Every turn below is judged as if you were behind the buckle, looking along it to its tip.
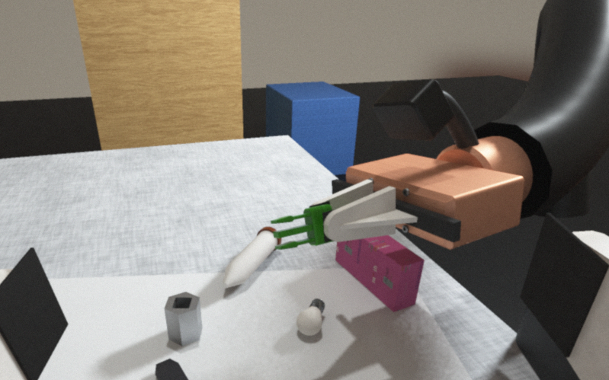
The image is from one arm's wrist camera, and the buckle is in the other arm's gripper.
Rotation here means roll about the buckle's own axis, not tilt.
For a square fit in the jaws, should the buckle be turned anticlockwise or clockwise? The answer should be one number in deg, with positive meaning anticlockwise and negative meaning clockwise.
17
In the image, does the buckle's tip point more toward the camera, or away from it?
Toward
